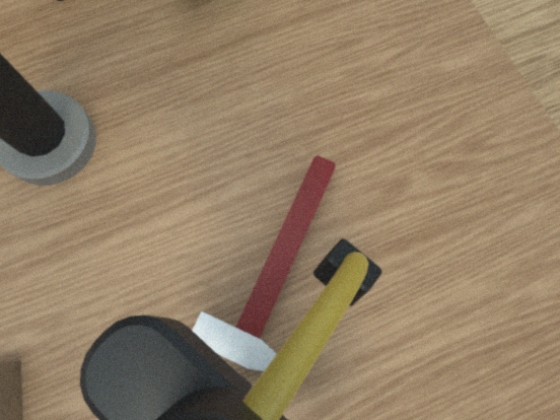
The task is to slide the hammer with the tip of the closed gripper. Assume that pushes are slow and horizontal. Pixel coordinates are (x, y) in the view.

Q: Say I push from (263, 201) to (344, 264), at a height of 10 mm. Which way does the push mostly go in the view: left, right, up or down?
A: right

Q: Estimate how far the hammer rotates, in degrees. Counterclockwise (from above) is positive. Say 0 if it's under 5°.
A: -36
